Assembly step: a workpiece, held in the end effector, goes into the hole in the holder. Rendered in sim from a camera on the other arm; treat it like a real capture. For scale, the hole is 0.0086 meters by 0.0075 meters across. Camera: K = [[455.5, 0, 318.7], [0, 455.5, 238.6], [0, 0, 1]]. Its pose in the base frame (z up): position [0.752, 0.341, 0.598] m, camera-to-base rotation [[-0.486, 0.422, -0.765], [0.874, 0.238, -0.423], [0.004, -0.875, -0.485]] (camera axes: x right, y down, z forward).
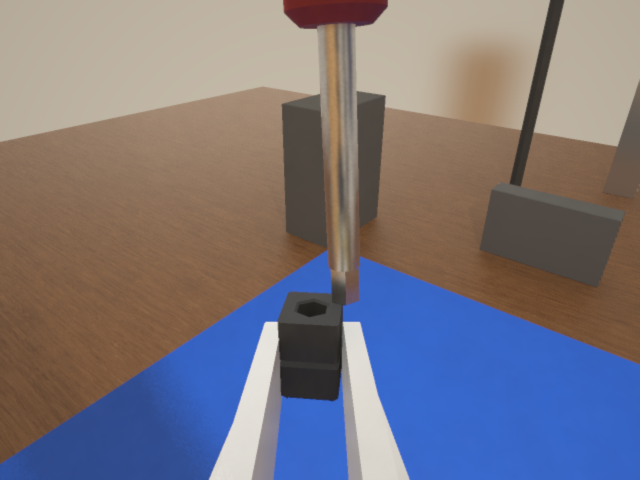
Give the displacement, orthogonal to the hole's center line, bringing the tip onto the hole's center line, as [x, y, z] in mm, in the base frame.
[7.6, -5.9, 0.5]
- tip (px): [345, 299]
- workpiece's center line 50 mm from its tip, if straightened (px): [348, 105]
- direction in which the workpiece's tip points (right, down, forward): [0.05, 0.93, 0.35]
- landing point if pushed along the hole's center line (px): [345, 300]
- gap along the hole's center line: 0.3 mm

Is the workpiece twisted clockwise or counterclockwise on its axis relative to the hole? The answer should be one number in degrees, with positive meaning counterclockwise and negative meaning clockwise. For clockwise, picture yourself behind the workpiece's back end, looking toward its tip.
7

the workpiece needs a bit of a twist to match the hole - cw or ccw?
cw

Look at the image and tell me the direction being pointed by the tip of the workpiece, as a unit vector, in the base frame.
[0.10, 0.12, -0.99]

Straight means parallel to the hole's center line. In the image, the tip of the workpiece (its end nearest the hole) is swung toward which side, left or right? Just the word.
right

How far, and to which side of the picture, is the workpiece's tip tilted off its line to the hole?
3° to the right
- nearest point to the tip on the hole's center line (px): [312, 306]

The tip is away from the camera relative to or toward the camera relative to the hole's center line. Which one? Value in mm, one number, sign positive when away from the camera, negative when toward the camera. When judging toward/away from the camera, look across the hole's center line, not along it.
4.0

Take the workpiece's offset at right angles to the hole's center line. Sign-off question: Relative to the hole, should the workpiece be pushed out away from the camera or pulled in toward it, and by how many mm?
In toward the camera, 4.0 mm
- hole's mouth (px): [312, 307]

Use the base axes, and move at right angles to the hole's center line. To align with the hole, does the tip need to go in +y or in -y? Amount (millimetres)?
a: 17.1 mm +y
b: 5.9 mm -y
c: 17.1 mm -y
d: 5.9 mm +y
b

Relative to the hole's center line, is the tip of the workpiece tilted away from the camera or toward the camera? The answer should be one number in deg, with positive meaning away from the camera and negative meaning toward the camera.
0

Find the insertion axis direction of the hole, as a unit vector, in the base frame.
[0.12, 0.08, -0.99]
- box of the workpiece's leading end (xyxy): [333, 293, 357, 305]
